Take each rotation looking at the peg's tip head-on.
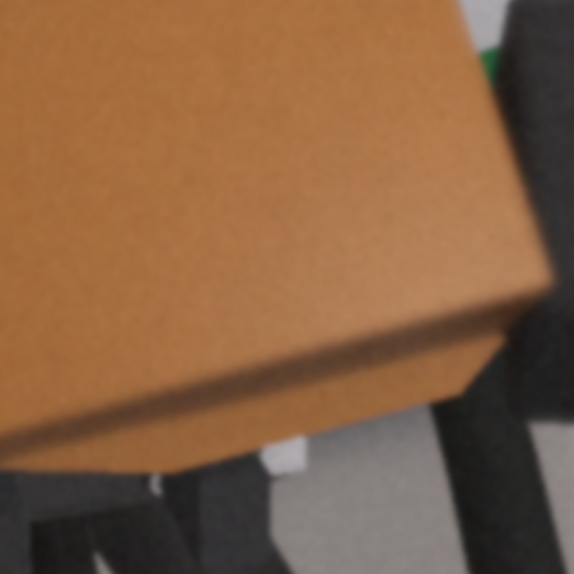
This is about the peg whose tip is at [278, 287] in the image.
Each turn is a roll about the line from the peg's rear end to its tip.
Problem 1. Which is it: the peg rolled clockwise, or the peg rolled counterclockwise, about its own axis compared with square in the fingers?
Clockwise
